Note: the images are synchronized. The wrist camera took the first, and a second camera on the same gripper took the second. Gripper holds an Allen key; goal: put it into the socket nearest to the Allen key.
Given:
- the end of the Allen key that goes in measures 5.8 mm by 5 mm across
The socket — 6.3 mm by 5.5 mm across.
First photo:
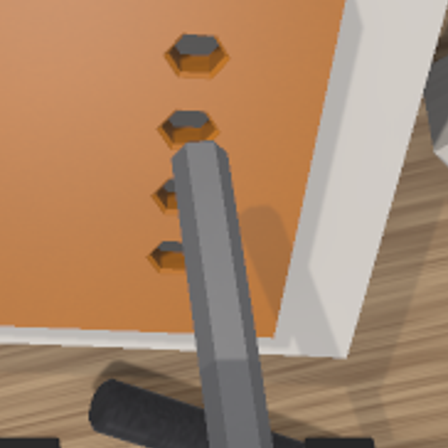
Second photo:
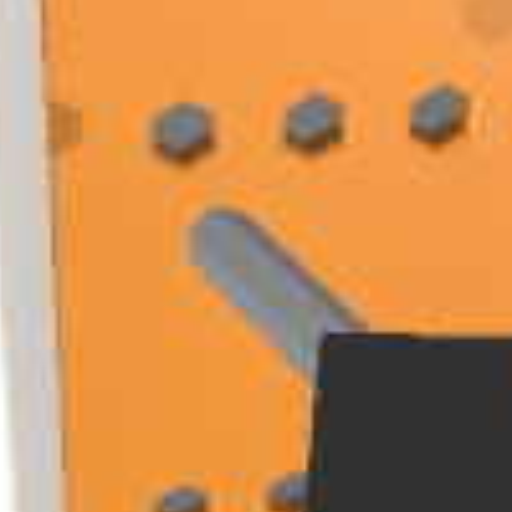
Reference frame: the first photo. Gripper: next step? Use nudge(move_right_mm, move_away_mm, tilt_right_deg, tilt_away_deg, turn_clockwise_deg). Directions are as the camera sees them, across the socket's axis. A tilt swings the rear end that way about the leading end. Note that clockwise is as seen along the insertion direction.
nudge(-0.1, 0.9, -6, -11, 4)
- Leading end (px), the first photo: (198, 153)
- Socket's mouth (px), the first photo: (197, 56)
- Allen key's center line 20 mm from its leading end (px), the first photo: (224, 327)
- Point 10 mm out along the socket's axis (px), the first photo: (197, 118)
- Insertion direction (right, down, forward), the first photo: [0.00, -0.85, 0.52]
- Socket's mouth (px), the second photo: (186, 136)
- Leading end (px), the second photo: (217, 236)
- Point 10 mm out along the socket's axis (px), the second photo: (211, 196)
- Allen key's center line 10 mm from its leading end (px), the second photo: (270, 288)
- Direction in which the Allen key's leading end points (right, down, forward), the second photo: [-0.48, -0.49, 0.73]
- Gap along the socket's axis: 16 mm
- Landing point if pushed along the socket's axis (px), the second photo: (176, 137)
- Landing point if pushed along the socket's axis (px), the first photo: (197, 51)

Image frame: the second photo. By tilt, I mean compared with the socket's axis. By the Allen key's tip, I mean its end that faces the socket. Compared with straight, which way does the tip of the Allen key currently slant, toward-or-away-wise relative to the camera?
Away from the camera

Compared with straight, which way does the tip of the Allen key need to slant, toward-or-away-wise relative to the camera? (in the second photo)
Toward the camera
